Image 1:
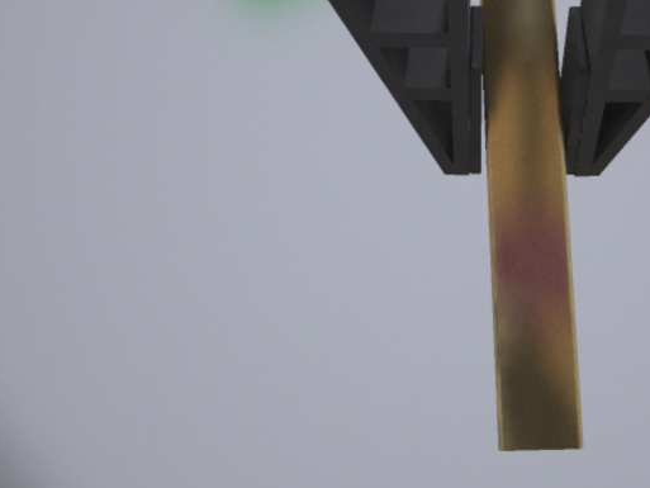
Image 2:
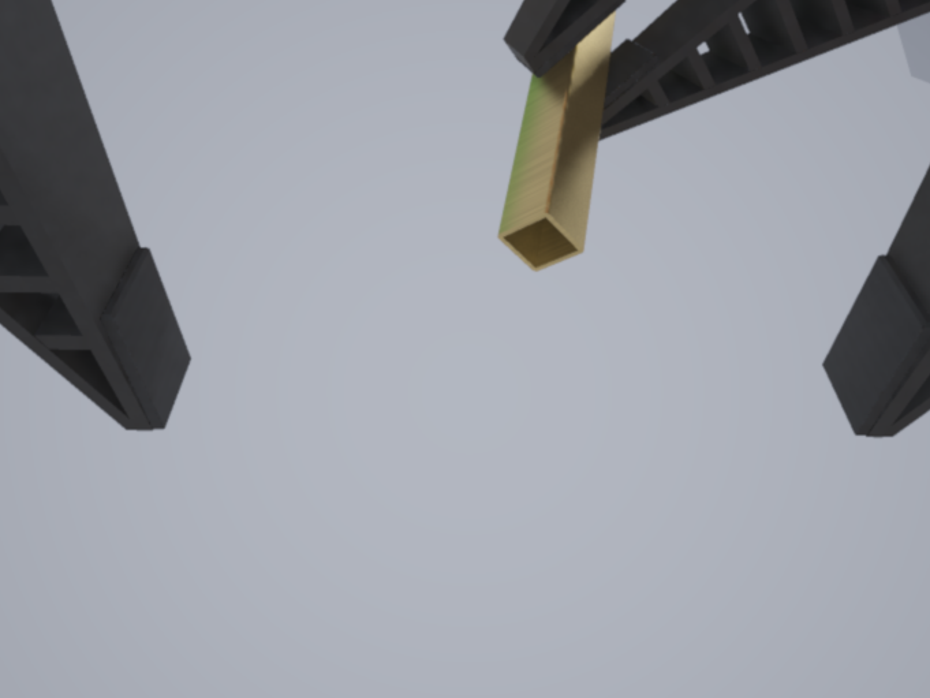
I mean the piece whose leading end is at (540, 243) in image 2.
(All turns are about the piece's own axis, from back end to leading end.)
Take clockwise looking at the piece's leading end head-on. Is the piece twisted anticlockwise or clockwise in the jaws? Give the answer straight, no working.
Anticlockwise
